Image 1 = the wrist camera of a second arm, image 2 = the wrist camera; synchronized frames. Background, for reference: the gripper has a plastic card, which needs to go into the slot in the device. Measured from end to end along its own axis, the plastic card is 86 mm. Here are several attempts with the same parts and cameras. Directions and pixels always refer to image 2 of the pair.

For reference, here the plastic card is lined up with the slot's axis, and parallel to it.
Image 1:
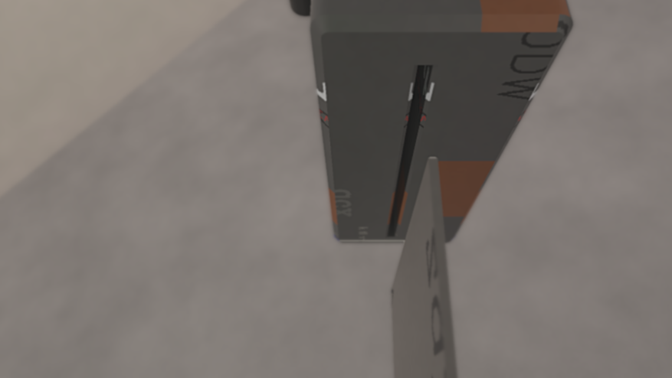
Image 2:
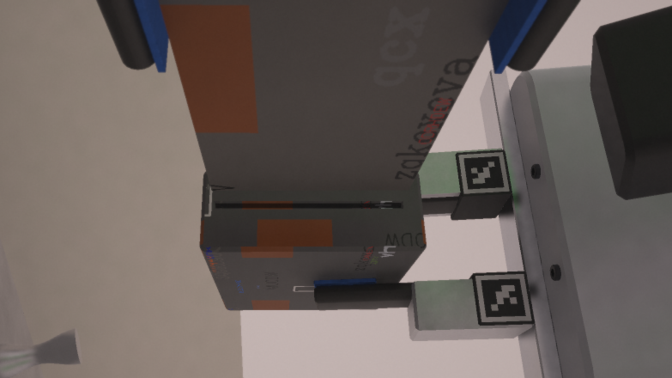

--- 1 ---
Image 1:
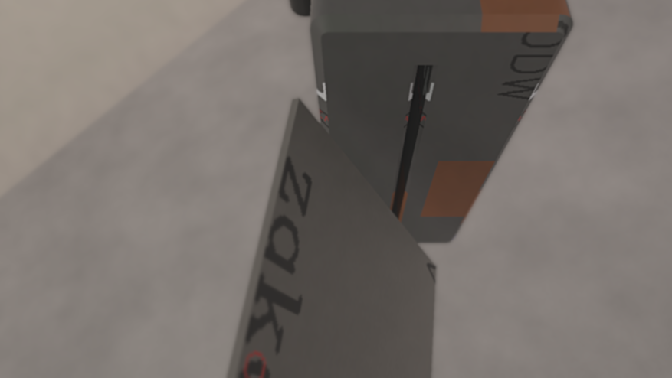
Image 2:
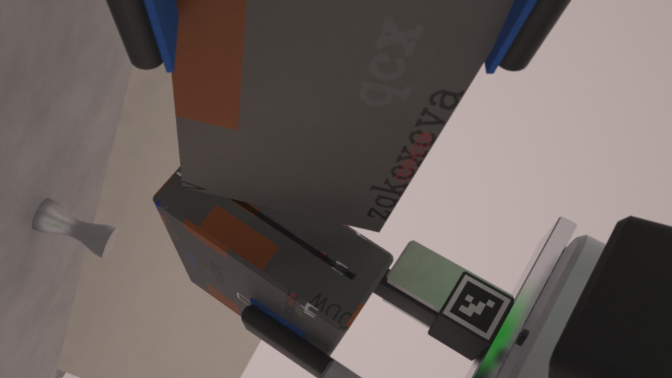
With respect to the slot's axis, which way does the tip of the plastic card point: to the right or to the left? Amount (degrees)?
Left, 5 degrees
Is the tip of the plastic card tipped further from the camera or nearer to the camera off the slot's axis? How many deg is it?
Nearer, 5 degrees
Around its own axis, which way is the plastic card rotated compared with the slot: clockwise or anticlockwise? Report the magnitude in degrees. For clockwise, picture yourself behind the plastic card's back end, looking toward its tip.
Anticlockwise, 24 degrees
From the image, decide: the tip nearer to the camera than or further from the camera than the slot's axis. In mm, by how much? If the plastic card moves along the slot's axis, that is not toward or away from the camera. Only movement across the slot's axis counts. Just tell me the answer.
Further, 1.5 mm
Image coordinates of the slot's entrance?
(269, 221)
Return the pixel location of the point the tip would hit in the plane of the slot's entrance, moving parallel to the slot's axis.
(281, 216)
